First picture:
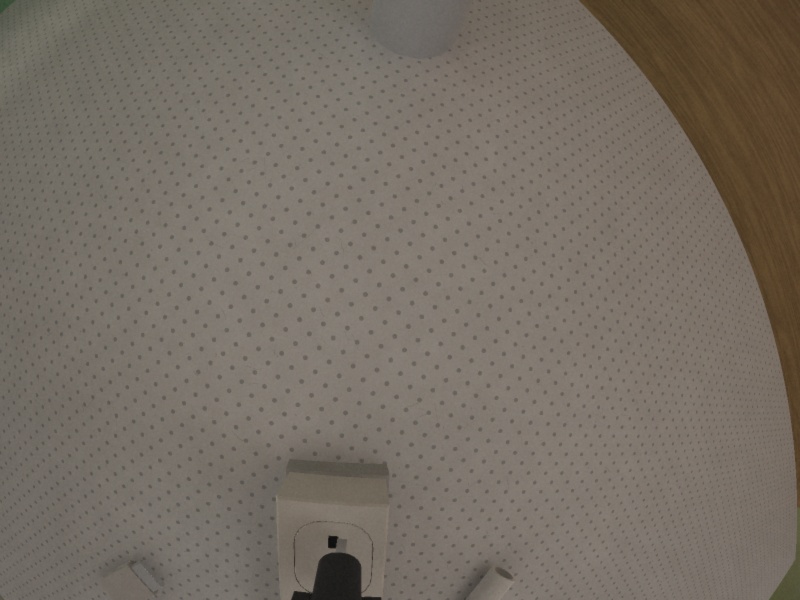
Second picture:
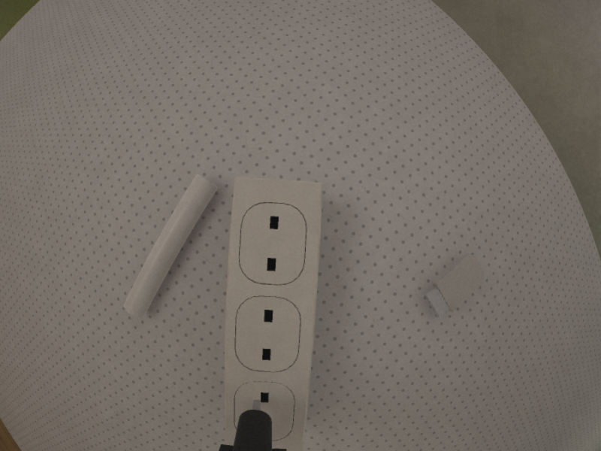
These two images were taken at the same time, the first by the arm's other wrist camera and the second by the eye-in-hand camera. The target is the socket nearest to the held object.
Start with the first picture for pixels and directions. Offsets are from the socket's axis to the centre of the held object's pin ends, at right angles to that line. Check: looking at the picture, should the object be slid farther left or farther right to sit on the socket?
Farther left

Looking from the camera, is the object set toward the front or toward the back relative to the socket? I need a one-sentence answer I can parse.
It is set toward the front.
